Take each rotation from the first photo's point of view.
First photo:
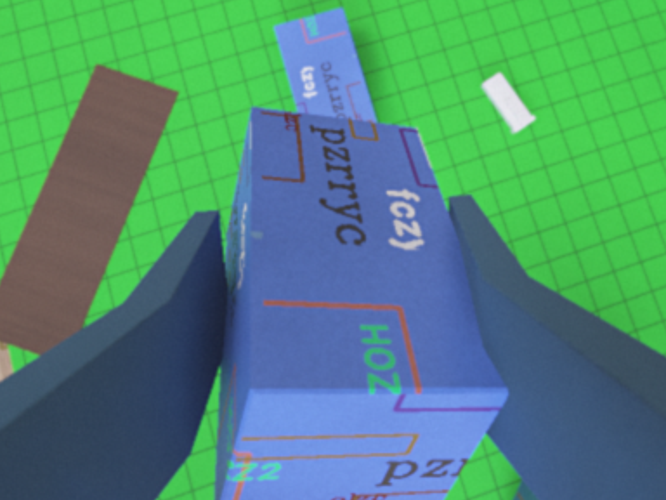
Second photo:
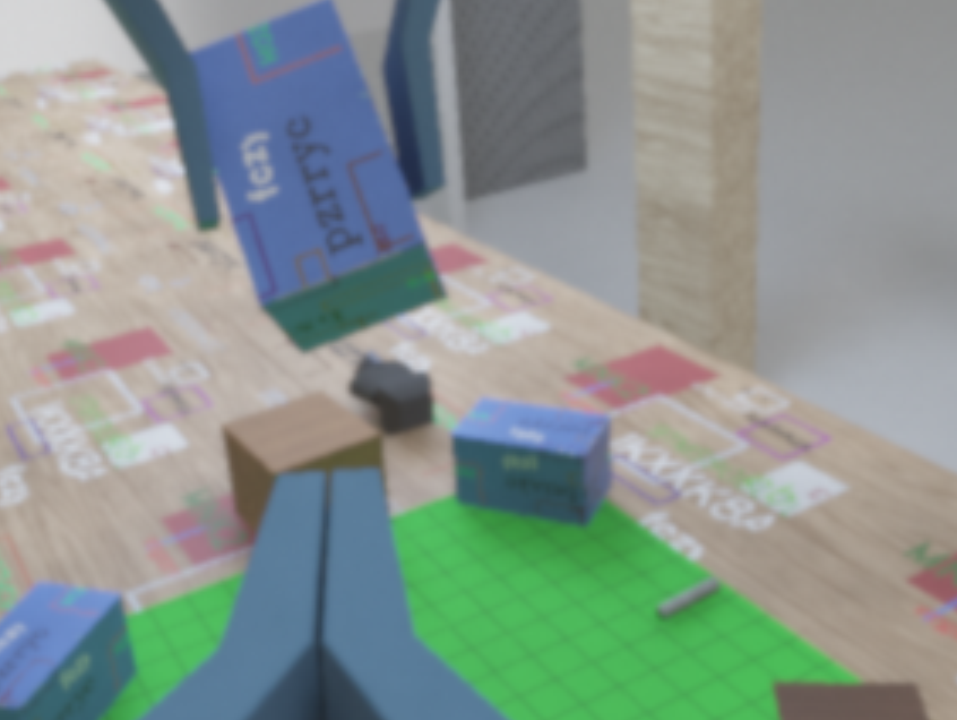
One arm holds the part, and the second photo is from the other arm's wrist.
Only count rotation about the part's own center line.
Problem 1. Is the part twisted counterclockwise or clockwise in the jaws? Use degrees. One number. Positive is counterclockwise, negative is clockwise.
-17
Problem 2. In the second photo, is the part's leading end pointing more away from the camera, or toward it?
toward
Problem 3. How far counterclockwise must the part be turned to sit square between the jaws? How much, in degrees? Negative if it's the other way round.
+17
